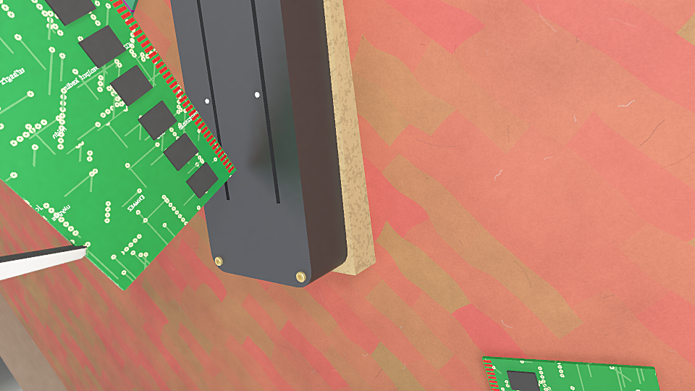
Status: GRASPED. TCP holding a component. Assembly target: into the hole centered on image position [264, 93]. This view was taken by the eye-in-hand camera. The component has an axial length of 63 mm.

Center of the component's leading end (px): (173, 77)
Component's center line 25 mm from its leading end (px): (121, 117)
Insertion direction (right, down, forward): [0.56, -0.22, 0.80]
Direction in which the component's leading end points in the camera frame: [0.46, -0.68, 0.57]
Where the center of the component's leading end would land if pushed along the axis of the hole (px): (228, 77)

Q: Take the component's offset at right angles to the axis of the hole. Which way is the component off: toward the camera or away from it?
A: Away from the camera, 19.7 mm.

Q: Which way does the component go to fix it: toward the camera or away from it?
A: Toward the camera, 19.7 mm.

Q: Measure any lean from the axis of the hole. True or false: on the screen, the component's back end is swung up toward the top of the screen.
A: False

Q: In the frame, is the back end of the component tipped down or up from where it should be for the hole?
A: down

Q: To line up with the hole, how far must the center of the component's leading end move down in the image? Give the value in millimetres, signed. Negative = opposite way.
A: +6.6

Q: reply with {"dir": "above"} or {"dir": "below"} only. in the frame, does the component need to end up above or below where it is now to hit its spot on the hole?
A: {"dir": "below"}
